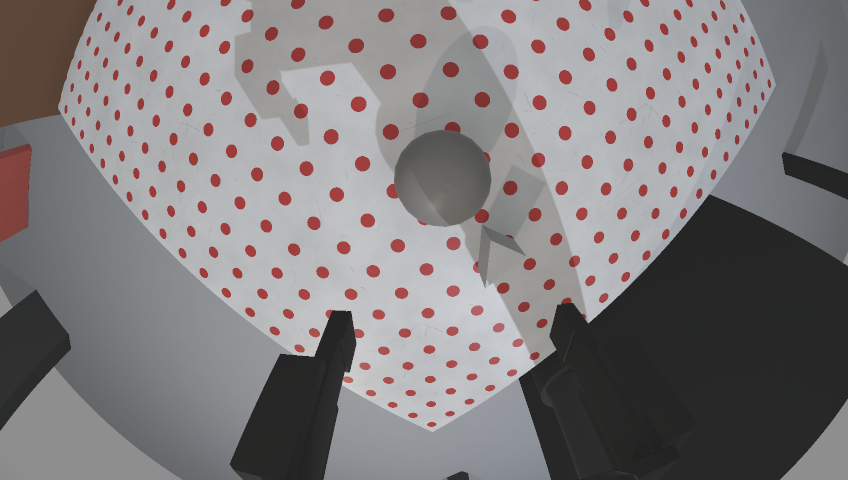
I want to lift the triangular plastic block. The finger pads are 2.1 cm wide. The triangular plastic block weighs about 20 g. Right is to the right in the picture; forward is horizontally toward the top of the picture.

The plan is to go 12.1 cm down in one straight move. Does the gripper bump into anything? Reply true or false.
true
